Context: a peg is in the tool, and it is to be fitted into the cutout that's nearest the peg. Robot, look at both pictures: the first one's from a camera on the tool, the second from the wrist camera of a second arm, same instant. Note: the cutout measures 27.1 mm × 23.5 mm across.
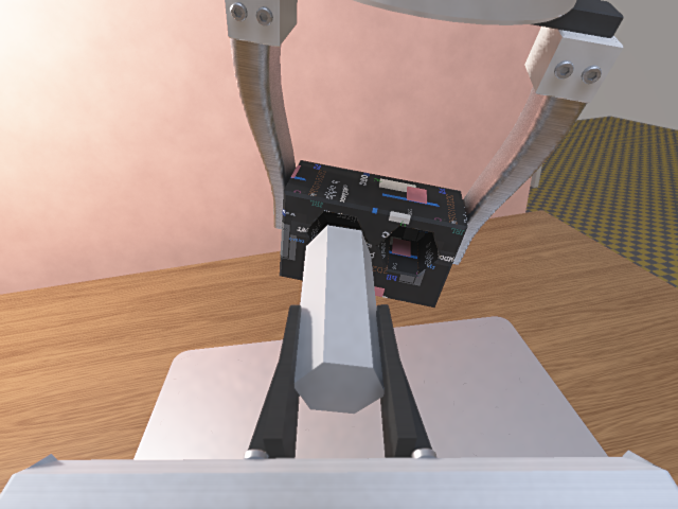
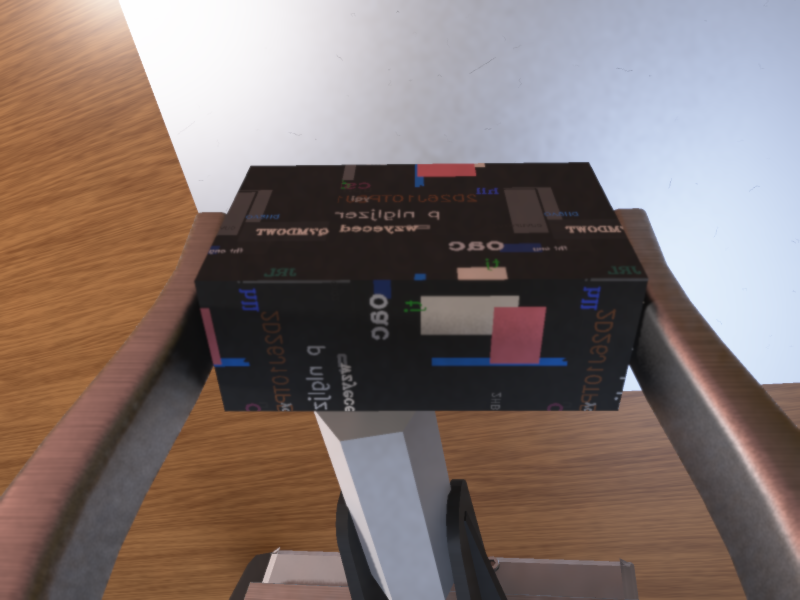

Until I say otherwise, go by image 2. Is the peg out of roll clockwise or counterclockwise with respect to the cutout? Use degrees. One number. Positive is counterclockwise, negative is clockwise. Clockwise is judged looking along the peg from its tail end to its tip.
-3
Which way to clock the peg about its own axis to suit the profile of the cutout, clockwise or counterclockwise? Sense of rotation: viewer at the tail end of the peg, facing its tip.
Counterclockwise
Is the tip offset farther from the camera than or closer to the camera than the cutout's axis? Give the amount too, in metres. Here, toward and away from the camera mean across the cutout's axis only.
0.0017 m closer
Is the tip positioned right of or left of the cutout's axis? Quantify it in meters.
0.0025 m right
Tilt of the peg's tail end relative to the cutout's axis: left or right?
Right
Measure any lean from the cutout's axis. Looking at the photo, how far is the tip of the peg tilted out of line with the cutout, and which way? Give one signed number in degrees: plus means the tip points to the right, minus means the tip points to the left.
-9°
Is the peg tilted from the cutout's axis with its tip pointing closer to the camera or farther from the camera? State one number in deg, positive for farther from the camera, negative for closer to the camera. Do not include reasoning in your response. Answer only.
1
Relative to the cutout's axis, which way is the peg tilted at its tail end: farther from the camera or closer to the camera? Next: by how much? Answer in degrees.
1 deg closer
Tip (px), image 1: [338, 251]
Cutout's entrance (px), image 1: [336, 237]
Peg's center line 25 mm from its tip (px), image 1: [339, 294]
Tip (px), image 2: [371, 398]
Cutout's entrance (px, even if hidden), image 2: [356, 357]
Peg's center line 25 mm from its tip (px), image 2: [391, 472]
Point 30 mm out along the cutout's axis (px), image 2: [364, 453]
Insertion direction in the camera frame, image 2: [-0.02, -0.82, -0.58]
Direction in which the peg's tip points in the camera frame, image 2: [-0.18, -0.81, -0.56]
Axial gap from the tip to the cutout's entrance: 0.0106 m
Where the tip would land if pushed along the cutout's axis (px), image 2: [368, 362]
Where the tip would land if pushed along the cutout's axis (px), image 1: [342, 236]
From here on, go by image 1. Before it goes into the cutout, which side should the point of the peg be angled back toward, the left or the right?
It should be angled back toward the right.
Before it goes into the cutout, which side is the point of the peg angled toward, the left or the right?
It's angled toward the left.
